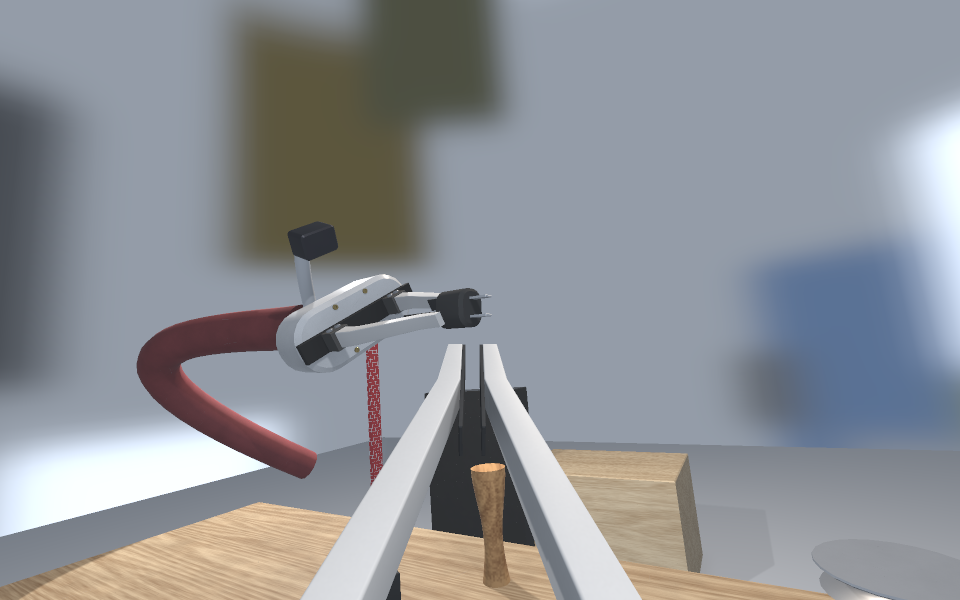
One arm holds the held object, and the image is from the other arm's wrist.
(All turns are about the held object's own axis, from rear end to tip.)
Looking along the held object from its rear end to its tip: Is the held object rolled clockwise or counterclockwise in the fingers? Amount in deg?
29 degrees counterclockwise
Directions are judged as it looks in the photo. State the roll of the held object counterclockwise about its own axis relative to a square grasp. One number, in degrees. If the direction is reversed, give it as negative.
-29
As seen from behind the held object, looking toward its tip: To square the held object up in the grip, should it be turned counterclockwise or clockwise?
Clockwise
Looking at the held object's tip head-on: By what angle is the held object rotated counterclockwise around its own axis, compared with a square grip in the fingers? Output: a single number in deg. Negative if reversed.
-29
